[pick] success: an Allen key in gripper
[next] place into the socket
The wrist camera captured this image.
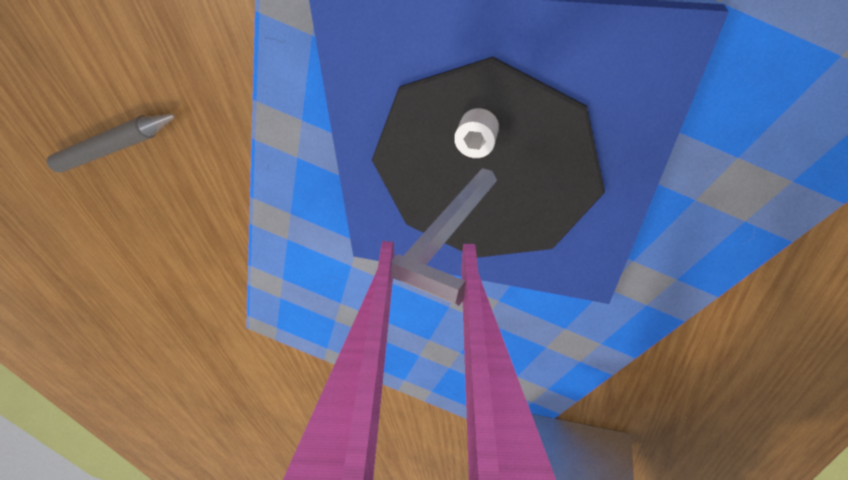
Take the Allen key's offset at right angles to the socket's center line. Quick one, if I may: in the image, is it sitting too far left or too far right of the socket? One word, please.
right
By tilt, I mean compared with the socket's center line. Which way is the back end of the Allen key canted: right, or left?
It's canted left.
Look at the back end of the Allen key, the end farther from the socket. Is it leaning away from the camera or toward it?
Away
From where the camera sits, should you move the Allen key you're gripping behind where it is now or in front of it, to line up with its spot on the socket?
In front
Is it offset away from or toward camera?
Away
